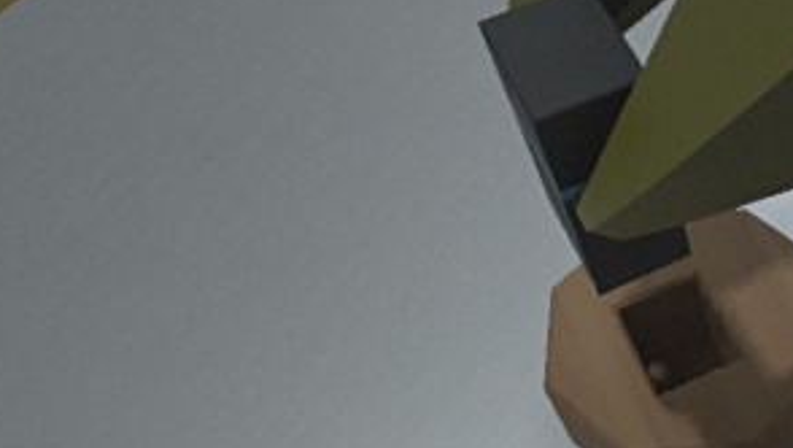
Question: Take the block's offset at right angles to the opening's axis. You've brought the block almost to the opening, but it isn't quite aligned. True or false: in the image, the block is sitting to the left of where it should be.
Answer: True
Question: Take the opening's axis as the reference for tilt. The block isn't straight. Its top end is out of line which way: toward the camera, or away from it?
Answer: toward
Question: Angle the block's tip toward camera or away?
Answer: toward
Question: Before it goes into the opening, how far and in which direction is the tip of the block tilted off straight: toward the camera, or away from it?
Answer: 2° away from the camera
